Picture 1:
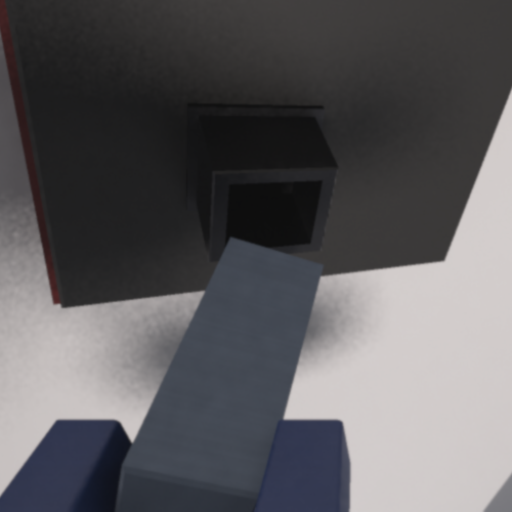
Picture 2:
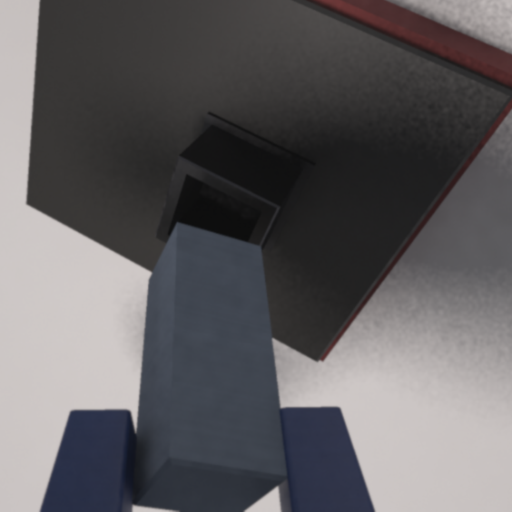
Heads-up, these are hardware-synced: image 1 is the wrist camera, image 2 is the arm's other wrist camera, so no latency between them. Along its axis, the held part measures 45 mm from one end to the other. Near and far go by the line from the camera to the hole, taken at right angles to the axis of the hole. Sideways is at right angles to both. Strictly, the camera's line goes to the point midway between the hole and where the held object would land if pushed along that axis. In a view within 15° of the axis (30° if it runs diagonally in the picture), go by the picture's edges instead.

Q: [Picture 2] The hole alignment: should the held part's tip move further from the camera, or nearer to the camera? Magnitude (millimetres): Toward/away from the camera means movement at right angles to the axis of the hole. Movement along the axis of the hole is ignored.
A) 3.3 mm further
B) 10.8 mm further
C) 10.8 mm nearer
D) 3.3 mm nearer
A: A
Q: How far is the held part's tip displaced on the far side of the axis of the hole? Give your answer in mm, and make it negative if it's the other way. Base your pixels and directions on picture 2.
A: -3.3
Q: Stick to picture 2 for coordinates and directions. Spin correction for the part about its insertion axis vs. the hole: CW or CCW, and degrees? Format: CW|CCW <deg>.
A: CCW 6.9
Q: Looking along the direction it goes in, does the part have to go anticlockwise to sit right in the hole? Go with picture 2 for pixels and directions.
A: Yes
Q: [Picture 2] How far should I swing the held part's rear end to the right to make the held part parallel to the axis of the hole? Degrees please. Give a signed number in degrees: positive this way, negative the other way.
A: -25.7
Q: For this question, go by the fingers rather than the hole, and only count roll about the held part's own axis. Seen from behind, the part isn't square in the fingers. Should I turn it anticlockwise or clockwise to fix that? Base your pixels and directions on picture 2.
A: anticlockwise
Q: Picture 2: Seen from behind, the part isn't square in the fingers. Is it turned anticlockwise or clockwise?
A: clockwise
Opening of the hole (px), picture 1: (273, 216)
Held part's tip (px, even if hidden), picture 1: (268, 281)
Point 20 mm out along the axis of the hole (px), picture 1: (296, 287)
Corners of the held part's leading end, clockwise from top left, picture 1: (234, 238), (320, 264), (299, 319), (219, 297)
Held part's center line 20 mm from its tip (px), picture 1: (238, 364)
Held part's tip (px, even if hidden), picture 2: (202, 261)
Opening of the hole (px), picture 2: (211, 224)
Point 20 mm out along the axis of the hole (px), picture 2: (172, 274)
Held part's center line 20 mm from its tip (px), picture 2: (204, 345)
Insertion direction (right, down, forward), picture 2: [0.40, -0.54, 0.74]
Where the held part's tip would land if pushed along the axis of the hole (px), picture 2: (230, 223)
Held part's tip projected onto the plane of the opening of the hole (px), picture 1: (253, 227)
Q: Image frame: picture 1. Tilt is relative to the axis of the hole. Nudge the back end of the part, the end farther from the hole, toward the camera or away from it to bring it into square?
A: Away from it
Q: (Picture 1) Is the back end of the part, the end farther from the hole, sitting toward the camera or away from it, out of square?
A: Toward the camera
